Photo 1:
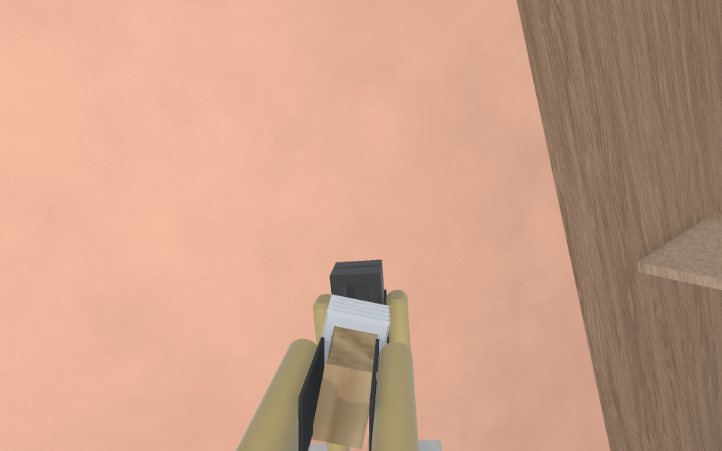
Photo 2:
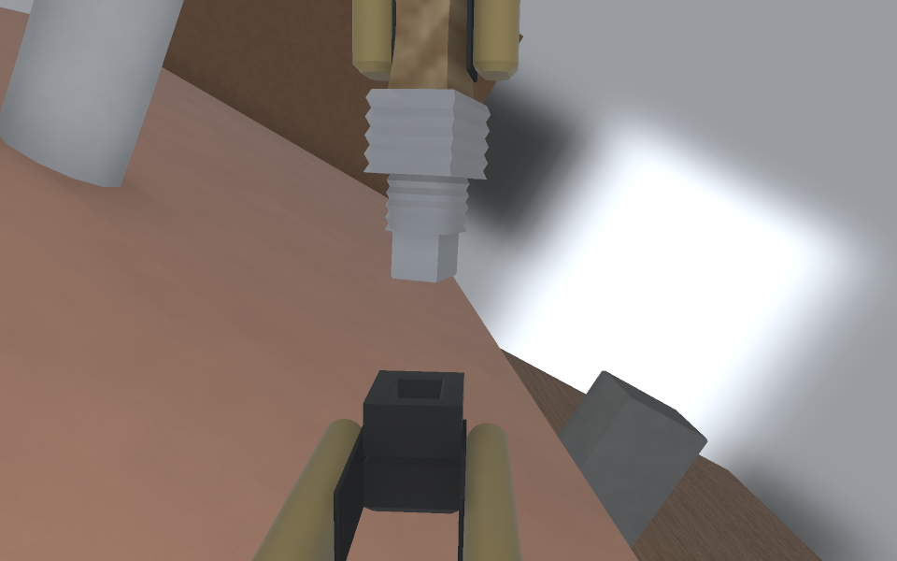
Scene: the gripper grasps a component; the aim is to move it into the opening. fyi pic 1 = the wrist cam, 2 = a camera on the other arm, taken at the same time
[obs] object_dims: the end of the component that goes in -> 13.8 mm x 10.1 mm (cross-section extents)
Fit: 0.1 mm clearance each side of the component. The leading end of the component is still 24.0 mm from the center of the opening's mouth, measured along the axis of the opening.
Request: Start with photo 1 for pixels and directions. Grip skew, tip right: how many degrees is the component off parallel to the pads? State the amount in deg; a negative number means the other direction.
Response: -2
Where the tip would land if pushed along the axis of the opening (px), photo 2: (423, 383)
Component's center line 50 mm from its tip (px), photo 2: (435, 36)
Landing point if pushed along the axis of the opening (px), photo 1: (359, 297)

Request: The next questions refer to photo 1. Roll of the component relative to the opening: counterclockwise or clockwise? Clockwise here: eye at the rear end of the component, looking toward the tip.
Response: Clockwise

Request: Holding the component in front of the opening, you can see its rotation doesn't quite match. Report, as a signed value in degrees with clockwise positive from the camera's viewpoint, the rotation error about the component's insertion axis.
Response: +16 degrees

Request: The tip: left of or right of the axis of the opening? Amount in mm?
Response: Right, 0.4 mm

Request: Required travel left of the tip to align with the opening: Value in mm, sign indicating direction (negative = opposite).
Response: 0.4

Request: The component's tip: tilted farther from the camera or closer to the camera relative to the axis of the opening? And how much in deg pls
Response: Farther, 1°
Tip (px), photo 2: (424, 276)
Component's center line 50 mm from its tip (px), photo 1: (346, 382)
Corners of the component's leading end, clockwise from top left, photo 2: (392, 278), (414, 271), (454, 275), (436, 282)
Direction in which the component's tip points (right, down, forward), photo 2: [-0.05, 0.99, 0.14]
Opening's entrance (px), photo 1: (357, 303)

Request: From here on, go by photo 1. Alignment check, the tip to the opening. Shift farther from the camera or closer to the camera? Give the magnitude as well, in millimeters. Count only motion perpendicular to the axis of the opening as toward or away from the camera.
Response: Farther, 2.7 mm

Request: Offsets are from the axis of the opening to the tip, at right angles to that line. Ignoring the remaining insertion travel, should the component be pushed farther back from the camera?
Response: Yes.

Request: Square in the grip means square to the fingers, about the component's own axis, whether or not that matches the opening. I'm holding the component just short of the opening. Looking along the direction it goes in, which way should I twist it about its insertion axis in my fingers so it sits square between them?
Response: Counterclockwise

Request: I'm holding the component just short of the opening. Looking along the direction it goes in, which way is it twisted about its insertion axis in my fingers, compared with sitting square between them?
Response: Clockwise
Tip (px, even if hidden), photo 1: (355, 317)

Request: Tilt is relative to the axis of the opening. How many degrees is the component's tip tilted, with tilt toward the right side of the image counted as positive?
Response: -2°

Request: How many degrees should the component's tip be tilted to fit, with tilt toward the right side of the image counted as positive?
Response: 2°
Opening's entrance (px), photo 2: (417, 386)
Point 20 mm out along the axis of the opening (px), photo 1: (353, 320)
